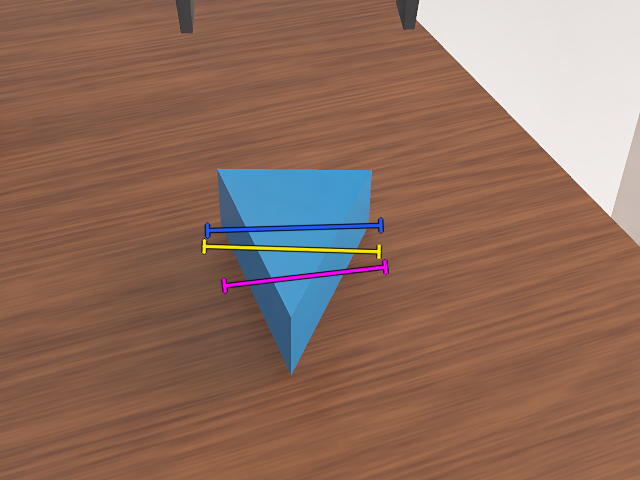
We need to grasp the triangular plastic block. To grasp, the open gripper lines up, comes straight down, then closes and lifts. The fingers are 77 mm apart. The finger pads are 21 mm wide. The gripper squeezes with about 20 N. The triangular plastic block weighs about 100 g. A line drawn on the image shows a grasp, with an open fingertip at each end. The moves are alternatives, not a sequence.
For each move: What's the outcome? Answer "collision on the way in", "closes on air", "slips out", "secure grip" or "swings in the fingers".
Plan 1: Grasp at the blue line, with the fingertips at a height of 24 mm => secure grip
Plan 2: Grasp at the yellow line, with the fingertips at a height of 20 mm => secure grip
